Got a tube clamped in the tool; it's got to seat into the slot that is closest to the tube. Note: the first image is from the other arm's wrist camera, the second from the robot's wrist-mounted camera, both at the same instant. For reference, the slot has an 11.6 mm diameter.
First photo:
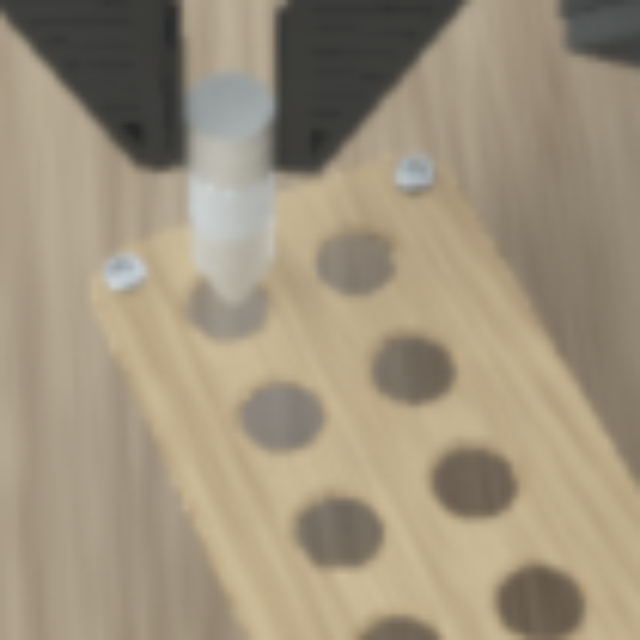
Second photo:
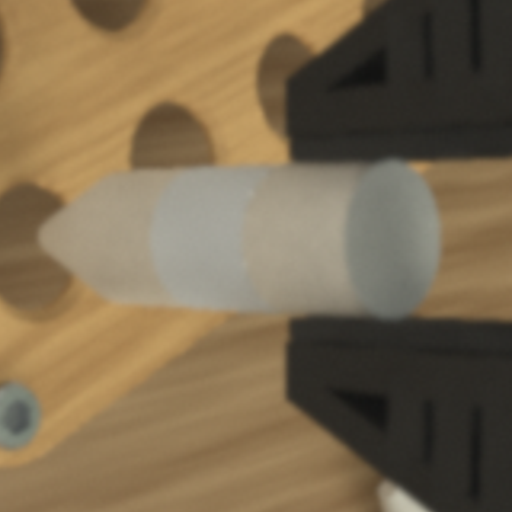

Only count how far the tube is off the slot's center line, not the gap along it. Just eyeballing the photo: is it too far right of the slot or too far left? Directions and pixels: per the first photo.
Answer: It's too far right.

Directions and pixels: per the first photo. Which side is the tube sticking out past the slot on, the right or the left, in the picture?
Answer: right

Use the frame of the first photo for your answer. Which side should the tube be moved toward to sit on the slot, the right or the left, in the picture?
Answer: left
